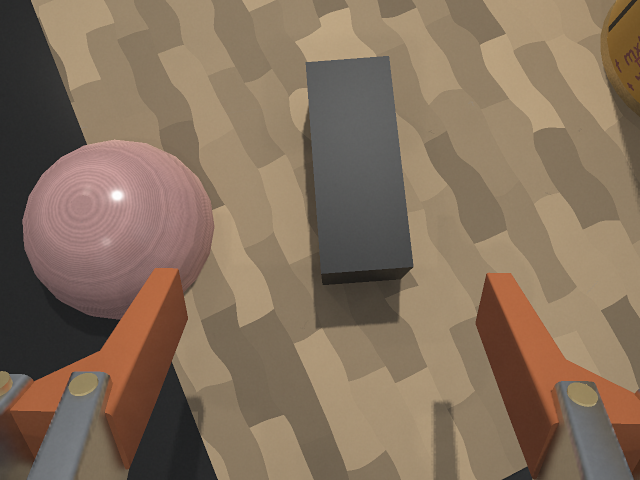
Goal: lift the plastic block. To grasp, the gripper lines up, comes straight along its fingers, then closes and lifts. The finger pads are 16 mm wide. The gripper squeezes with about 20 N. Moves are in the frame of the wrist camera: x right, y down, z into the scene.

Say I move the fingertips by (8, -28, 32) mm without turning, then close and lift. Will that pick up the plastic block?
Yes
